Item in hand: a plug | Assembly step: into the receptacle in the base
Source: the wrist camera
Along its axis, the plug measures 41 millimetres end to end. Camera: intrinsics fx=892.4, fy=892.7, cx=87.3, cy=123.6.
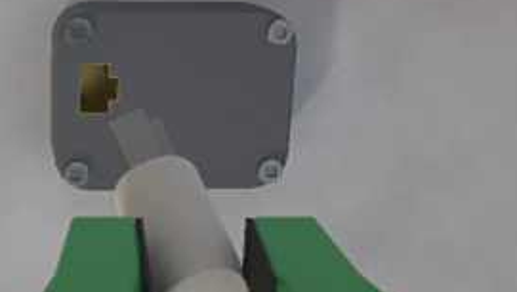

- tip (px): (135, 136)
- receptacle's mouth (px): (94, 88)
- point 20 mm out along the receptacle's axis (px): (104, 106)
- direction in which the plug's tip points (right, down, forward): [-0.21, -0.58, 0.79]

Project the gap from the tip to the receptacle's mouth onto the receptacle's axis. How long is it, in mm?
Unclear when looking along the axis: probably 51 to 75 mm. A side view would settle it.
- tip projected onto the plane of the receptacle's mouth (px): (95, 71)

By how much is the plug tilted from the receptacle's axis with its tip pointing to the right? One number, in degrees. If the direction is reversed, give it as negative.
-6.4

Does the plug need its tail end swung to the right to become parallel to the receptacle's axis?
no

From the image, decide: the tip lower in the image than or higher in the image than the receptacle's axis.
higher

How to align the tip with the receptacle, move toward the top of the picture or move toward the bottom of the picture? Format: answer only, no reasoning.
down

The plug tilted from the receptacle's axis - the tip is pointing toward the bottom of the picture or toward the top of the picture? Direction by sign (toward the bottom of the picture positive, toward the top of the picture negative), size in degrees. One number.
-21.8

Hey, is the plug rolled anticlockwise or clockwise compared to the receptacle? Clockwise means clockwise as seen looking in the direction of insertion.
anticlockwise

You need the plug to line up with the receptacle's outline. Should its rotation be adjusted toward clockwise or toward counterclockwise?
It should be adjusted toward clockwise.
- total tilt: 22.8°
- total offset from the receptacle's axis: 4 mm
